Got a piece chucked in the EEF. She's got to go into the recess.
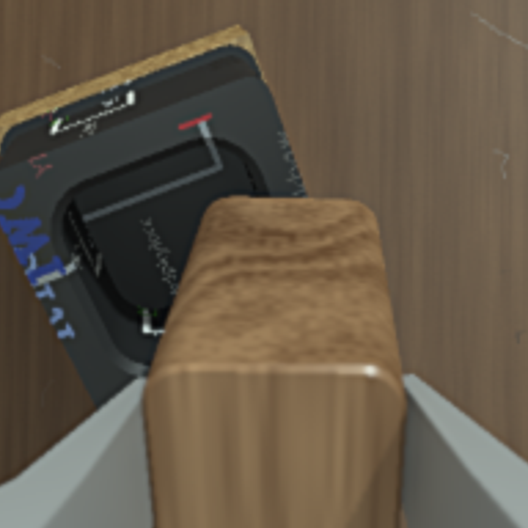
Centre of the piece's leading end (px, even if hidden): (290, 282)
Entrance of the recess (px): (181, 264)
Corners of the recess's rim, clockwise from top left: (43, 207), (236, 133), (304, 315), (130, 382)
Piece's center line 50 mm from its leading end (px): (281, 402)
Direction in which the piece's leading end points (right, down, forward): [-0.03, -0.51, 0.86]
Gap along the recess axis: 17.1 mm
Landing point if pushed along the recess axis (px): (279, 257)
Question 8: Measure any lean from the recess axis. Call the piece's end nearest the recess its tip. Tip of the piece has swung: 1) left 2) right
2
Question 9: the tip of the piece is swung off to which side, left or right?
right
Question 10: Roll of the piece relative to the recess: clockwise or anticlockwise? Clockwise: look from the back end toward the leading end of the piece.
Clockwise
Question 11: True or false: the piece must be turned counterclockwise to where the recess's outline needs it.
True
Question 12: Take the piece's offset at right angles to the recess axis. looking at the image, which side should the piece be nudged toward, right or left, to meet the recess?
left
